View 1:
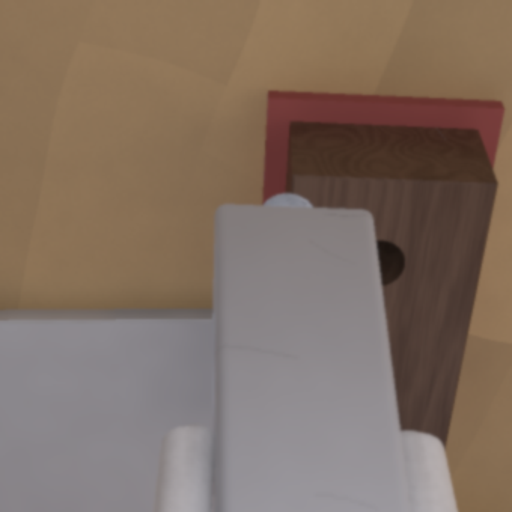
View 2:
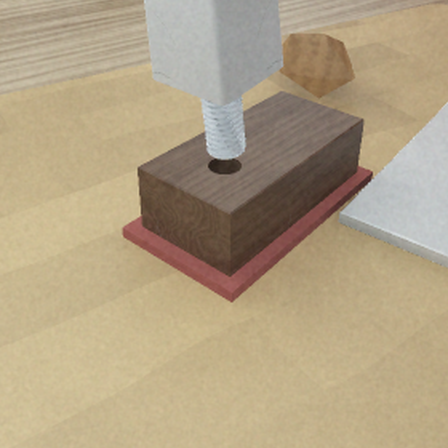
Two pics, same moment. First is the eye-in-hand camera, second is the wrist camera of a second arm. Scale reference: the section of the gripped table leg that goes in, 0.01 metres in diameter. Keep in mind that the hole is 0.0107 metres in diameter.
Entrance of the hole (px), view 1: (377, 263)
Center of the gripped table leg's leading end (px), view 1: (286, 220)
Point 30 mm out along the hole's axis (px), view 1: (392, 357)
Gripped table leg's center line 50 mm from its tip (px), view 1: (296, 375)
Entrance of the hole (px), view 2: (224, 165)
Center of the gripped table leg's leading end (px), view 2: (226, 149)
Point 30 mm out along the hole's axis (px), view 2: (225, 78)
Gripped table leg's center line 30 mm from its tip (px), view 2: (215, 40)
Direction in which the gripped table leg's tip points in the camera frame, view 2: [0.04, 0.81, 0.59]
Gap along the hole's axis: 23 mm
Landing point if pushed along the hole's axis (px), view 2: (226, 222)
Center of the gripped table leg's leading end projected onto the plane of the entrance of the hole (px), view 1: (284, 156)

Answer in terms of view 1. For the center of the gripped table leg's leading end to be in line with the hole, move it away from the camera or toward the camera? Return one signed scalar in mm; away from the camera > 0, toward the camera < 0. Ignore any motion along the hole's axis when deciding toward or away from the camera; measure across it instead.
25

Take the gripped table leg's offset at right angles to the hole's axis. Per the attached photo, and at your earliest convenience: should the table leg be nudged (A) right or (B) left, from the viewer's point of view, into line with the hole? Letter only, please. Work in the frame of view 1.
A

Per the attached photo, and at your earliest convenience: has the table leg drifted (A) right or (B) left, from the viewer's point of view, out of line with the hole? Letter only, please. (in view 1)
B

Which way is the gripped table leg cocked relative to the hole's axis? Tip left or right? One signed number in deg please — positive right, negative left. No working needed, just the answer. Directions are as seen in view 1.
-1

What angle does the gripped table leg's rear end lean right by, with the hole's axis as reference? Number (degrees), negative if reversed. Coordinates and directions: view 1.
1

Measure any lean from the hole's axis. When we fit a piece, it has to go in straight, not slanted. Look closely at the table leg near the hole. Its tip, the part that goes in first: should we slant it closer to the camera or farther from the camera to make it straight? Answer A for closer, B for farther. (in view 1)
A

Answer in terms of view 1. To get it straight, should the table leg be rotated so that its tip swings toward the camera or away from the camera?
Toward the camera
